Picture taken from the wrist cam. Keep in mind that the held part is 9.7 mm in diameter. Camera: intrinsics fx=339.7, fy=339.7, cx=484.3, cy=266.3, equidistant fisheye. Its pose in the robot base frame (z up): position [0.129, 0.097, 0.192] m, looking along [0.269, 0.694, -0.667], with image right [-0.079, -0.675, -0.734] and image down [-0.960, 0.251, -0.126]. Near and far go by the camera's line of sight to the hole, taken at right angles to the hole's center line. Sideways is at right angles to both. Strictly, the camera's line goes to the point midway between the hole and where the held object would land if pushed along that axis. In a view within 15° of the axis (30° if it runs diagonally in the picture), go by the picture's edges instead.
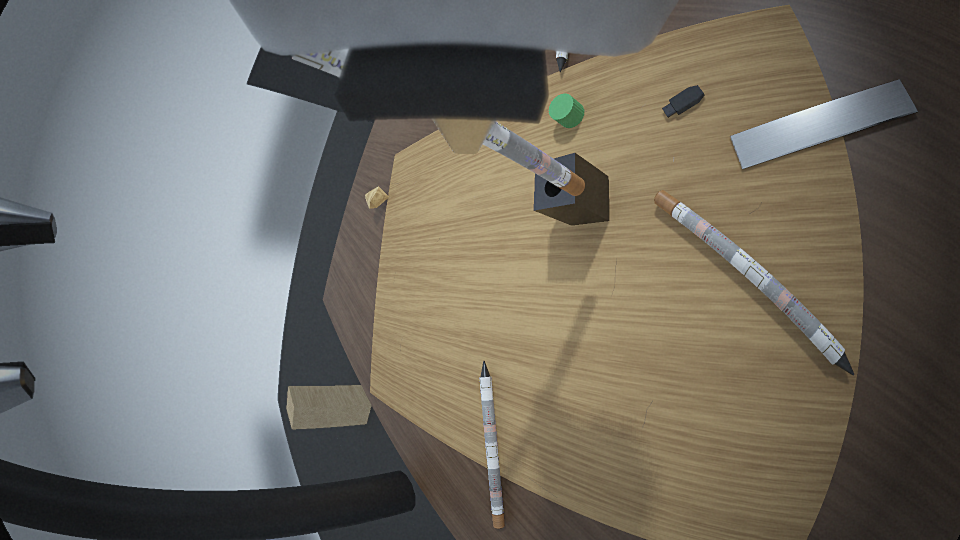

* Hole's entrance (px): [553, 186]
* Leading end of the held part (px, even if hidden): [577, 187]
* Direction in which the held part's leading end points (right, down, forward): [0.70, 0.14, 0.70]
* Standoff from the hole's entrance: 14.8 mm

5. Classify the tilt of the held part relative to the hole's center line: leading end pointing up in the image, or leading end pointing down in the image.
Down

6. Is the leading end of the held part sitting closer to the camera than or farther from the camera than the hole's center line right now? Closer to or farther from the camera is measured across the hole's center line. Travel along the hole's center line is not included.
Closer

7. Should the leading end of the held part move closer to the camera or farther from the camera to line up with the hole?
Farther

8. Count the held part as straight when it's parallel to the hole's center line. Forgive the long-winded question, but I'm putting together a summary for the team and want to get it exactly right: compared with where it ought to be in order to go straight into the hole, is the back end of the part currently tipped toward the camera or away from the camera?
Toward

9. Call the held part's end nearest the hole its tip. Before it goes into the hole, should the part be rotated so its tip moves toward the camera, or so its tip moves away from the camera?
It should be rotated so its tip moves toward the camera.

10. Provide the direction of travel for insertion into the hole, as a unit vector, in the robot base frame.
[0.00, 0.00, -1.00]

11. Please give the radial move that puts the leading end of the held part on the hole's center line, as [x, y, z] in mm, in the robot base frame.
[15.7, 23.1, 0.0]

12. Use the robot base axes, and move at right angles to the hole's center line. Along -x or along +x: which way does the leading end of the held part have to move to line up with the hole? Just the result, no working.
+x

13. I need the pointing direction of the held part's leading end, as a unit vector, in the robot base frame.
[0.00, 0.05, -1.00]
